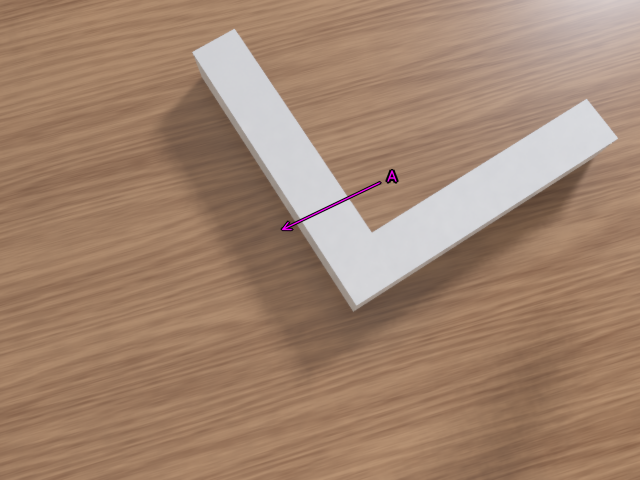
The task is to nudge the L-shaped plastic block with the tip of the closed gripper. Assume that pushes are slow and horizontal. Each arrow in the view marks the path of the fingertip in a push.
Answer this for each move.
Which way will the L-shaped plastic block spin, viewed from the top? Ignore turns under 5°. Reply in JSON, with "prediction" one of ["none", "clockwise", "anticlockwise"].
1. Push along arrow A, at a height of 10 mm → {"prediction": "none"}
